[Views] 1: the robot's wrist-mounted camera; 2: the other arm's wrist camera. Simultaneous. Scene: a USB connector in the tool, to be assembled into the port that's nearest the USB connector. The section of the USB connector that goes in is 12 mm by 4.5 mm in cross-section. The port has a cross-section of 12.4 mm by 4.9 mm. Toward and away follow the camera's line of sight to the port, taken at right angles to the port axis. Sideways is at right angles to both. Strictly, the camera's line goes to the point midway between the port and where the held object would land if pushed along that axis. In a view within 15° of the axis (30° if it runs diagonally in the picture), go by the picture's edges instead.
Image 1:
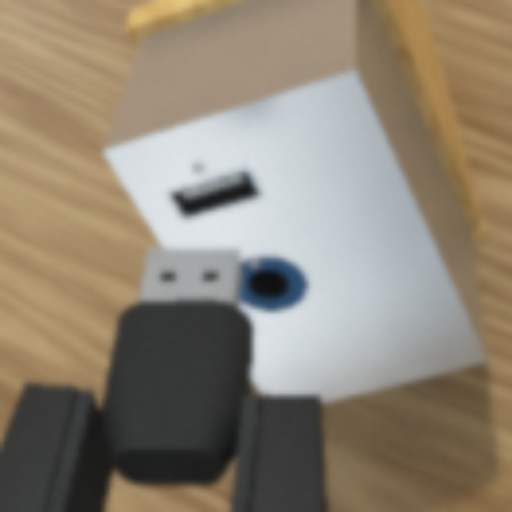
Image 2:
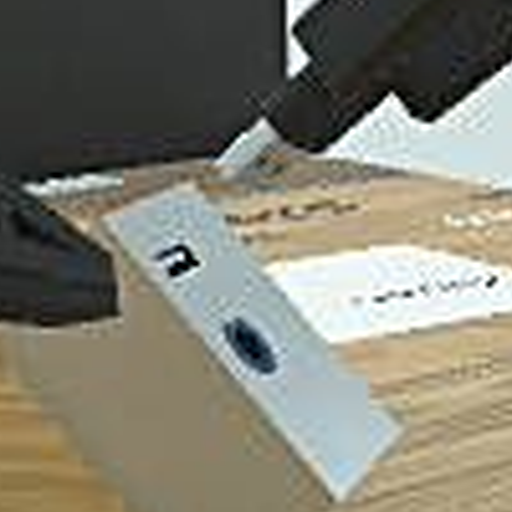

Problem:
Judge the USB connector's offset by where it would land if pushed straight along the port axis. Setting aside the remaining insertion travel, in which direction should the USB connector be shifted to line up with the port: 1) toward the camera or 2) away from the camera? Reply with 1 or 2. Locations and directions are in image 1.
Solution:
2
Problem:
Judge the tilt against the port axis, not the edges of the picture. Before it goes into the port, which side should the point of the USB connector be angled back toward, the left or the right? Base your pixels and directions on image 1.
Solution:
It should be angled back toward the right.
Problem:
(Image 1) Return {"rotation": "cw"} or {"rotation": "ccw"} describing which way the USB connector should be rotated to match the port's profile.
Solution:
{"rotation": "ccw"}
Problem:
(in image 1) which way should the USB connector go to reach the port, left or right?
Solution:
right
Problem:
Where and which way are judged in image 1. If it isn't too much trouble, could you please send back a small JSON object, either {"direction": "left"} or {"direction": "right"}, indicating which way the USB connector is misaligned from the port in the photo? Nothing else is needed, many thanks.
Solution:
{"direction": "left"}
